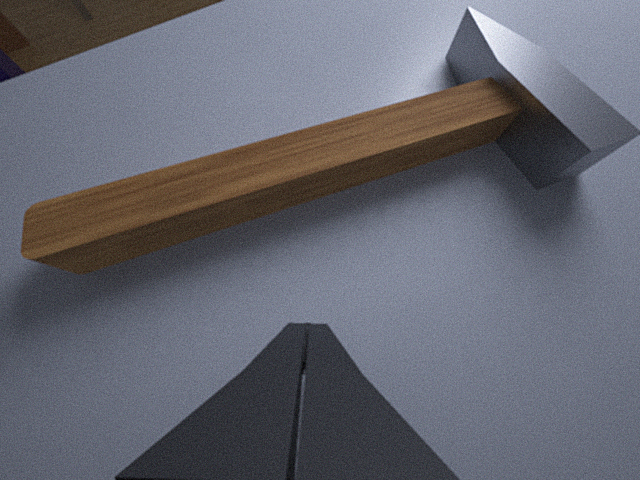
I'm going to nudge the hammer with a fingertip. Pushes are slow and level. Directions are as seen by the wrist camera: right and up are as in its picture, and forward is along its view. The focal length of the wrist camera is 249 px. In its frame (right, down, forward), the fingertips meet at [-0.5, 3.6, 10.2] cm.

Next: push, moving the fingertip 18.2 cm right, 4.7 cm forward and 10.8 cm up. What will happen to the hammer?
It slides, and turns counterclockwise by about 50° (seen from above).

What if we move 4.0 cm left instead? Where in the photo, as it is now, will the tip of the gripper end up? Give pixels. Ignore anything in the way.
[211, 328]

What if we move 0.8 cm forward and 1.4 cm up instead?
[308, 291]

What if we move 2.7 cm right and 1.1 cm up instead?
[373, 301]

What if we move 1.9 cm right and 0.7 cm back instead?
[358, 335]
